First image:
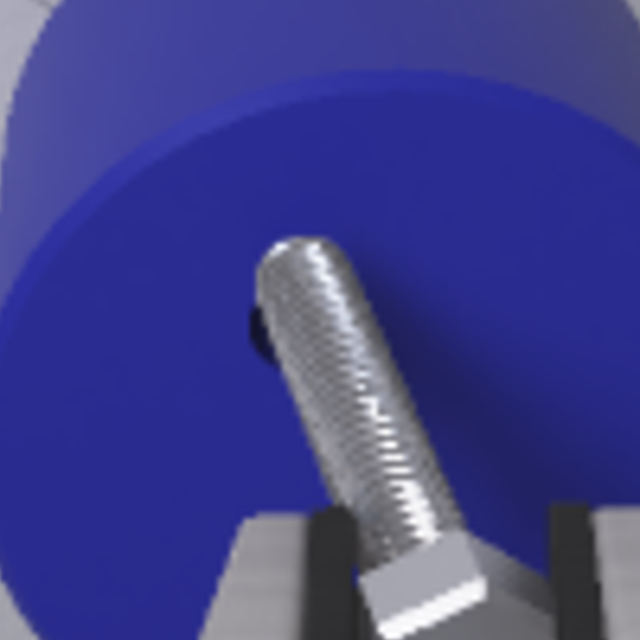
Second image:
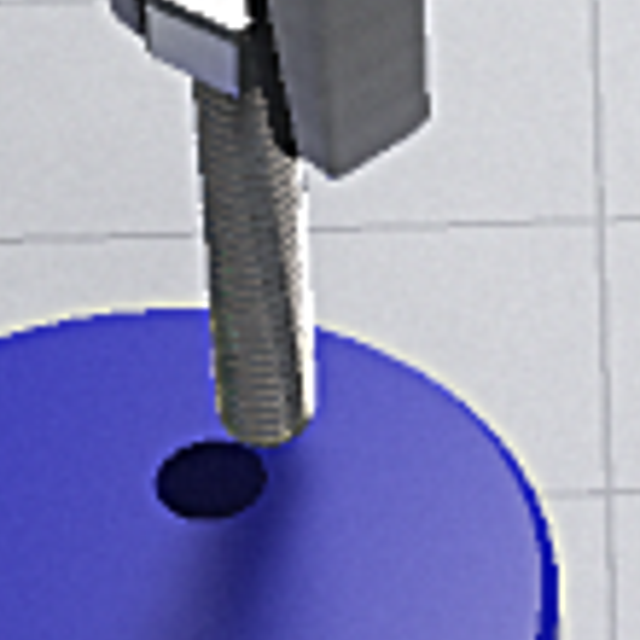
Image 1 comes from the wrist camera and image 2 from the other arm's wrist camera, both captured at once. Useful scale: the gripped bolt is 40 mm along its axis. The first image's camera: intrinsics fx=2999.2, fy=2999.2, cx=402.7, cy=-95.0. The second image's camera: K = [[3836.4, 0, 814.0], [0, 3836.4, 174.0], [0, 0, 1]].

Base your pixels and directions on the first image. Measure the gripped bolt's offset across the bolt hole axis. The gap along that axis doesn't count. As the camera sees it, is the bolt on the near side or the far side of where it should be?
the near side
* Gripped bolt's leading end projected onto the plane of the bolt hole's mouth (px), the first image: [299, 257]
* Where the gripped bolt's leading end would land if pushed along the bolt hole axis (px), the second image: [269, 442]
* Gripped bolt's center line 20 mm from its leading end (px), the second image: [253, 204]
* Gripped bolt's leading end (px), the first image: [302, 277]
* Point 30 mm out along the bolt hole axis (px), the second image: [158, 110]
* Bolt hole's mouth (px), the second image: [210, 479]
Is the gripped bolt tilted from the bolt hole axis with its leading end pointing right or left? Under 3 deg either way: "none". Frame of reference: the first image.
Left
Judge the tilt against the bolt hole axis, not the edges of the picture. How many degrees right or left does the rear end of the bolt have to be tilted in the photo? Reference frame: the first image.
8° left.
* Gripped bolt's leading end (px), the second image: [265, 411]
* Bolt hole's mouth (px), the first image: [304, 325]
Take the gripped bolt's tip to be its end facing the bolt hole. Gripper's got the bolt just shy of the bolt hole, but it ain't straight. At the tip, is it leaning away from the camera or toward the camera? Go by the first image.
Toward
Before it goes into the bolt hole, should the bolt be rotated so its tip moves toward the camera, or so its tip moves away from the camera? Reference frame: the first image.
It should be rotated so its tip moves away from the camera.
